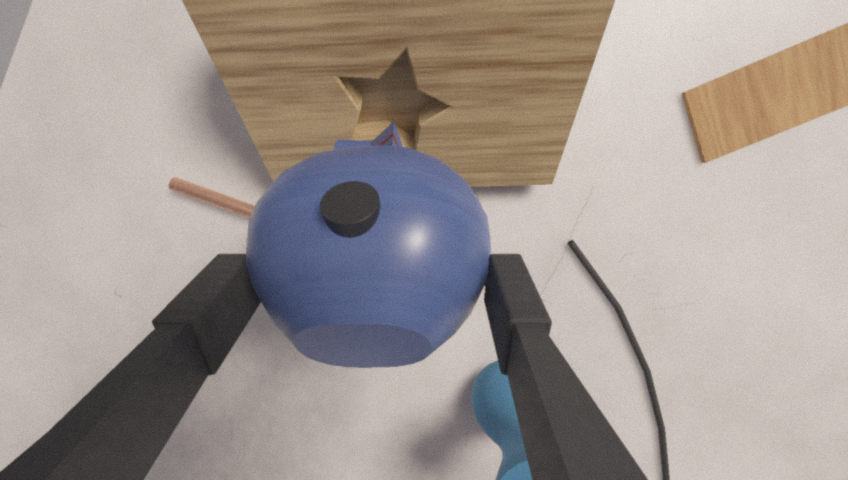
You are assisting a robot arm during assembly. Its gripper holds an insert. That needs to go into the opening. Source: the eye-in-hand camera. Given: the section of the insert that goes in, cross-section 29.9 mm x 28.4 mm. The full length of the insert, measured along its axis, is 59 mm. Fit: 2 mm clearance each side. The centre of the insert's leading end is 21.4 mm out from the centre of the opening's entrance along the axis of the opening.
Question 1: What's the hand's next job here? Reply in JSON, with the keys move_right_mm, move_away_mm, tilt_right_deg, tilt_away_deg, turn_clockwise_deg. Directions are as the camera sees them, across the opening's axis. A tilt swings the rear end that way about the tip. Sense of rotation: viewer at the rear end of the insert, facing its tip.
{"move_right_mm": 1.0, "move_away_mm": -4.8, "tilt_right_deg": 0, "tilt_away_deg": 0, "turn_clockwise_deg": 0}

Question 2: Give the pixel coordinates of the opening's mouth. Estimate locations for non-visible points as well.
(392, 109)

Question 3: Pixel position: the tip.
(383, 161)

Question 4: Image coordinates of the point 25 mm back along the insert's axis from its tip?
(377, 223)

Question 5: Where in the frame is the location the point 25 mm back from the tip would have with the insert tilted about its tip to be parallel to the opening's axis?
(377, 222)

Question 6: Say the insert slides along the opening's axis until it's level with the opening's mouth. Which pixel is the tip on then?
(388, 121)
